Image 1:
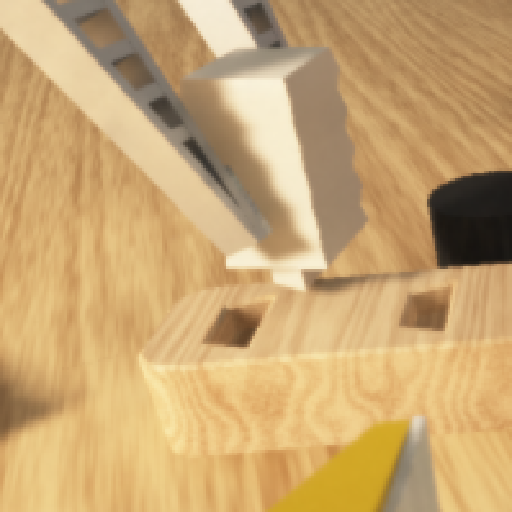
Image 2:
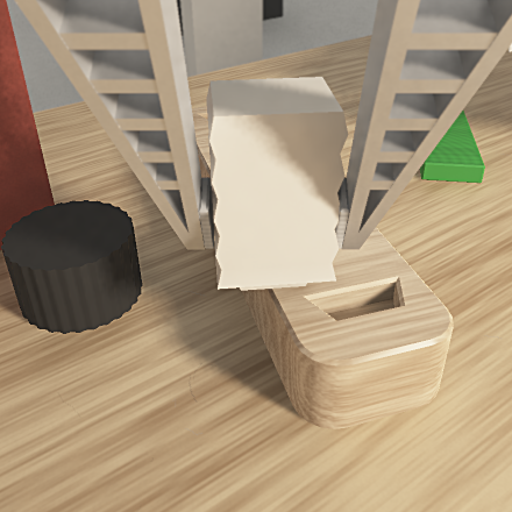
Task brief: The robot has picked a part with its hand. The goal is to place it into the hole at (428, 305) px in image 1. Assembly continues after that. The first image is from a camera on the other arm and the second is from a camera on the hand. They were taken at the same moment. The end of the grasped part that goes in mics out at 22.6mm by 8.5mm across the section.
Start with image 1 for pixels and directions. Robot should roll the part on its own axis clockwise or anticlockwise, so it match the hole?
anticlockwise
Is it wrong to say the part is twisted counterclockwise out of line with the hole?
Yes
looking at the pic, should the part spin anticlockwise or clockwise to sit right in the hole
anticlockwise
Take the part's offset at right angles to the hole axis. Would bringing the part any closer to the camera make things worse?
No
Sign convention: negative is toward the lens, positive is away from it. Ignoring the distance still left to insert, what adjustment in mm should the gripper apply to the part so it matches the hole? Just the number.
-24.8
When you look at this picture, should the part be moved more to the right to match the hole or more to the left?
right
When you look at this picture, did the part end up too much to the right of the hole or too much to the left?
left
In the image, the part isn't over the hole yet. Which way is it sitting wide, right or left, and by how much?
Left, 23.5 mm
